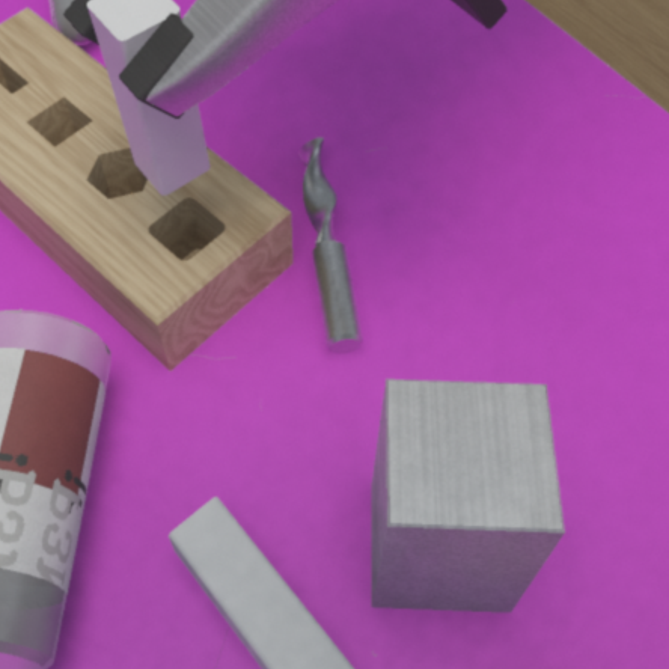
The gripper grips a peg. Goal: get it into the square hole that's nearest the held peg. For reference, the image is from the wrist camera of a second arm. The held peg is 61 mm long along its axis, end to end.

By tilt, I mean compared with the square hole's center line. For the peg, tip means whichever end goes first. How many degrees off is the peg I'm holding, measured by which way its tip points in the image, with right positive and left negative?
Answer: 2°
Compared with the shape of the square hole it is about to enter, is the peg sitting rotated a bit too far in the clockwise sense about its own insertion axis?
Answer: Yes
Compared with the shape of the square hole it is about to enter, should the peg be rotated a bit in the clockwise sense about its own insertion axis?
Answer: No
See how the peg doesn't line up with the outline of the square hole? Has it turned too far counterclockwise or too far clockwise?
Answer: clockwise
